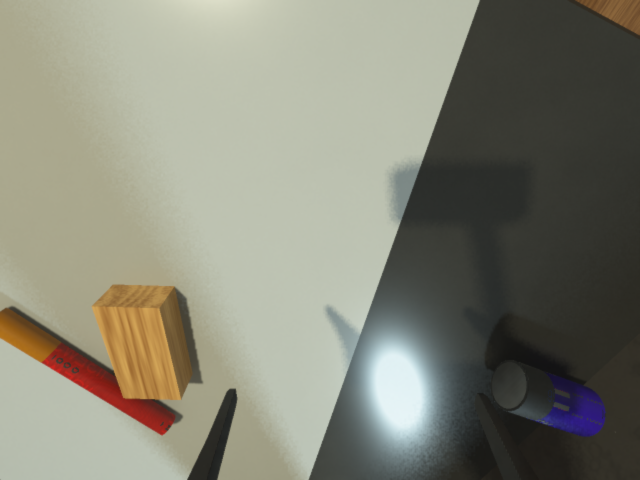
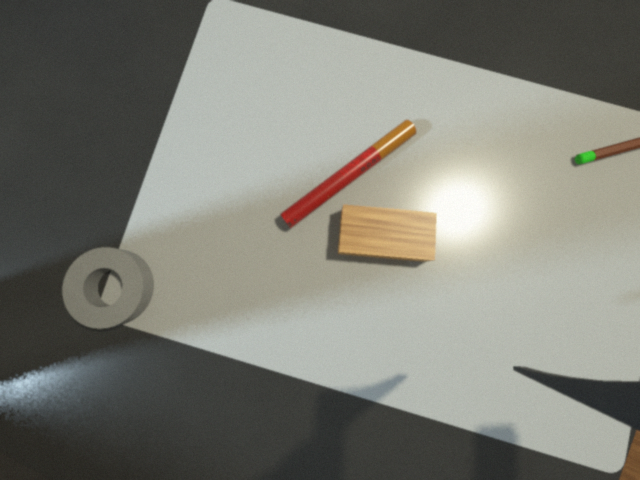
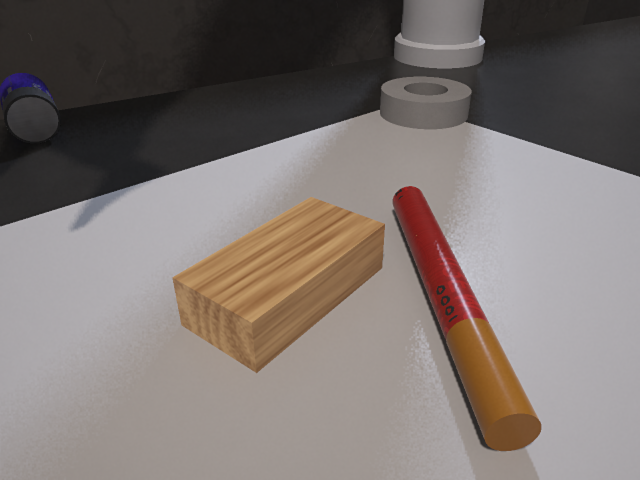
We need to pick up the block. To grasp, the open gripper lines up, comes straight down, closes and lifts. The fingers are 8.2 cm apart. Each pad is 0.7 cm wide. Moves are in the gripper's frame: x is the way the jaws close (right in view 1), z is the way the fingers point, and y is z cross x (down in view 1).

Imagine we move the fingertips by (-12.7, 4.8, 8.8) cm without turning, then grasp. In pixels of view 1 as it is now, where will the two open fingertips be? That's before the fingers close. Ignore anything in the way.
(82, 325) and (208, 327)

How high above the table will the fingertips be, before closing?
1.1 cm

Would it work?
Yes
